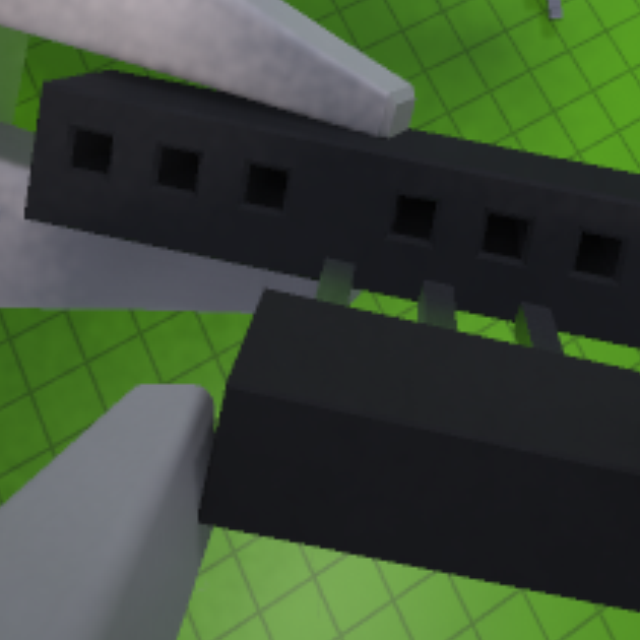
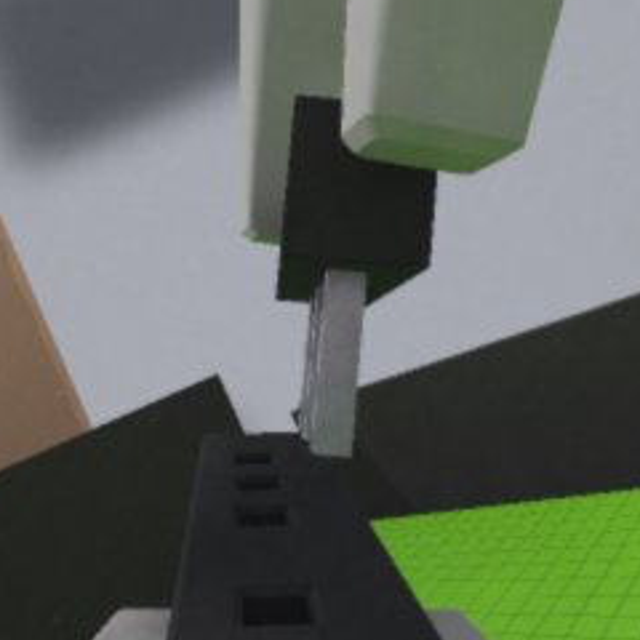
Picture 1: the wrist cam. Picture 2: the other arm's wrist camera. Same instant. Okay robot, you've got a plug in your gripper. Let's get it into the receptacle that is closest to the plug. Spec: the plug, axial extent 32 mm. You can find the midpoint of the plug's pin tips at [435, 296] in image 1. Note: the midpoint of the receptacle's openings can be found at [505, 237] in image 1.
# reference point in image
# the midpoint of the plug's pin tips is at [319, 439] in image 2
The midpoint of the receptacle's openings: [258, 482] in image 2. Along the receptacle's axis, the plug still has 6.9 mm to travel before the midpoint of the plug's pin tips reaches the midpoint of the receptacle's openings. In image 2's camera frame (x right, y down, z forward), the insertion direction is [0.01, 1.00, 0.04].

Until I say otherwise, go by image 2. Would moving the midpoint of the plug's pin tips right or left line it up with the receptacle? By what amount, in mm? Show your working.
Leading end at [319, 439], receptacle at [258, 482]
Gap along the axis ≈ 6.9 mm
Pushed straight in, it lands at [320, 499]
Its miss has a component of 61.5 px right
Scale that way ≈ 8.47 px/mm
Offset = 61.5 / 8.47 = 7.3 mm
Answer: left, 7.3 mm

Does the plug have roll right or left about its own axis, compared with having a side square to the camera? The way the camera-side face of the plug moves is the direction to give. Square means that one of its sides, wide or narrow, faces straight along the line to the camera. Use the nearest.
right

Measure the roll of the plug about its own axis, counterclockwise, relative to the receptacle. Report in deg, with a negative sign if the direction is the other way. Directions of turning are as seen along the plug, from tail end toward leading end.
-4

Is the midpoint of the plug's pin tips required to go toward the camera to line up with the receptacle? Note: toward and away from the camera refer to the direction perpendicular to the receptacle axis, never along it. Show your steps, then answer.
Image 2: leading end at [319, 439], receptacle at [258, 482]
Image 1: leading end at [435, 296], receptacle at [505, 237]
Let g be the gap along the axis, d the offset away from image 2's camera, and s the offset to the right in image 2
s ≈ 7.3 mm
In image 2 it looks 4.6 mm out along the axis: 0.96 g + 0.28 d - 0.01 s = 4.6
In image 1 it looks -9.0 mm across the axis (right is positive): 0.93 d - 0.36 s = -9.0
Solving: g = 6.9 mm, d = -6.9 mm
Answer: no

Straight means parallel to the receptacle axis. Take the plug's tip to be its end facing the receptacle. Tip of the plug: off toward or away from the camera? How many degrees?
Toward, 7°

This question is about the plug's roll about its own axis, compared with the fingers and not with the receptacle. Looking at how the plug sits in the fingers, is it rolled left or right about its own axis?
left

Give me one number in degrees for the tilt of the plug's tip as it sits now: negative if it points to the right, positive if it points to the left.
+6°

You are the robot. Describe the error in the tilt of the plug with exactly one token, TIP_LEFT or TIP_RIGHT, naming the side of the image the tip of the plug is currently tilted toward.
TIP_LEFT
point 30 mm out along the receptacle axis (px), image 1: [515, 346]
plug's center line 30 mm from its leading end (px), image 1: [442, 489]
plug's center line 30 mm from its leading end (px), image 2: [343, 178]
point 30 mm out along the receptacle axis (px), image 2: [255, 238]
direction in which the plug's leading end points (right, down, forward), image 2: [-0.10, 0.99, -0.07]
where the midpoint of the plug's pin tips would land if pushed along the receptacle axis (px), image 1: [438, 275]
